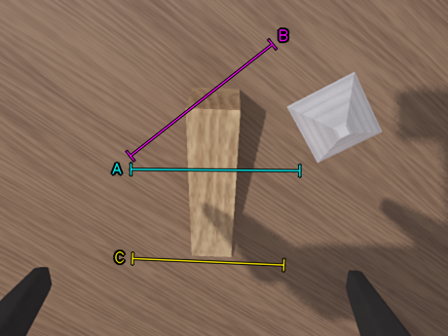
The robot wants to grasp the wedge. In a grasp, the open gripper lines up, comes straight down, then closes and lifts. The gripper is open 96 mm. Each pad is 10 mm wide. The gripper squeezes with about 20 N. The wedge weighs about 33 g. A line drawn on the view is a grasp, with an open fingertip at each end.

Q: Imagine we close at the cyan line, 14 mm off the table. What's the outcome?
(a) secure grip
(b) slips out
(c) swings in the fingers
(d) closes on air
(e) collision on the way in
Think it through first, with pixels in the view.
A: Open fingertips: (130, 169) and (299, 170)
Way in: clear.
The fingers overlap it by 9 mm from their tips.
Width at the pads: 26 mm
Once gripped, the pads press on it head-on.
Weight: about 33 g
Center of mass: (213, 164), 3 mm horizontally from the middle of where it's gripped
The pads can hold that.
Answer: a
